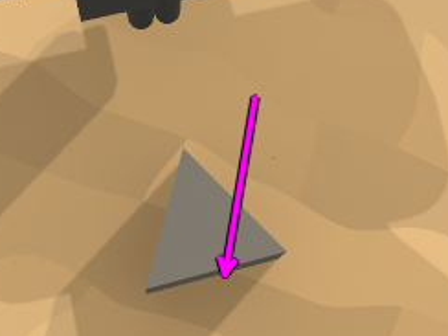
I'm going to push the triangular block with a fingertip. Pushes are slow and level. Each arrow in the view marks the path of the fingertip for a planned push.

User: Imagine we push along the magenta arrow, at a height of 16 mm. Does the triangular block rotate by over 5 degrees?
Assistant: Yes.
